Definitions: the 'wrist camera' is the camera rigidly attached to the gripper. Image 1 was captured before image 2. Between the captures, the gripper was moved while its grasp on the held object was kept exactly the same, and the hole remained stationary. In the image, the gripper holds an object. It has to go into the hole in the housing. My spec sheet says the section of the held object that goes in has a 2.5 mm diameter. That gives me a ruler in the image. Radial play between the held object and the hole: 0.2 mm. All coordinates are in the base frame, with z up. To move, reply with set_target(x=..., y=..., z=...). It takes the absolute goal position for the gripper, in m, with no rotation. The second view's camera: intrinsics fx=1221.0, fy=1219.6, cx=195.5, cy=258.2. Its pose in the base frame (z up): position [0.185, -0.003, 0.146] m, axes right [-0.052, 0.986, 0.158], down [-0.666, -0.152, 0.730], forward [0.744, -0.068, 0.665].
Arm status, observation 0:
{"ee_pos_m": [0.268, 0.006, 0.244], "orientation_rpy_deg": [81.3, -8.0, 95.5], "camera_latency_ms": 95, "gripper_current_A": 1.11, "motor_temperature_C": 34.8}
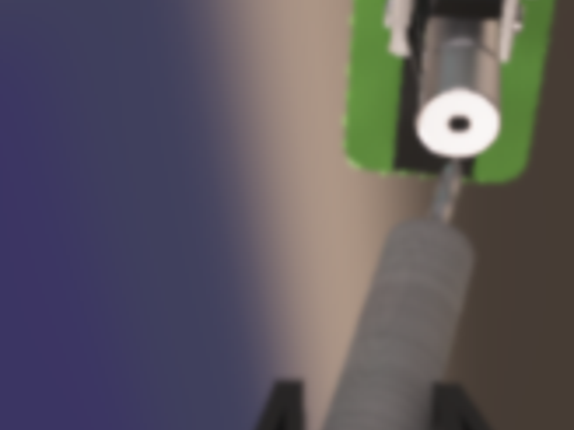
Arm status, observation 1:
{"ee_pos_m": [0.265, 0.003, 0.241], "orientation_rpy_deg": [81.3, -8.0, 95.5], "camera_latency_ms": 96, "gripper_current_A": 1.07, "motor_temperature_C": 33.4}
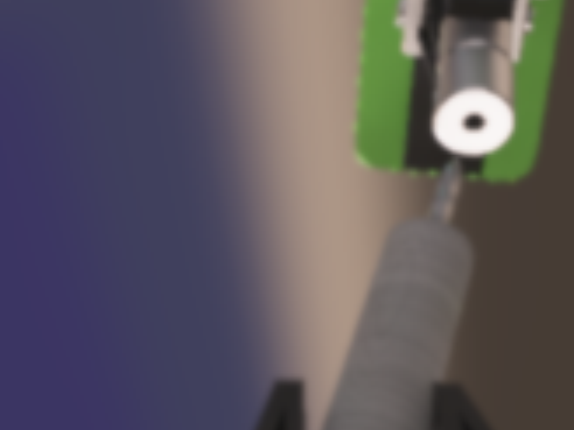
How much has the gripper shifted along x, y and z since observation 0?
[-0.003, -0.003, -0.003]
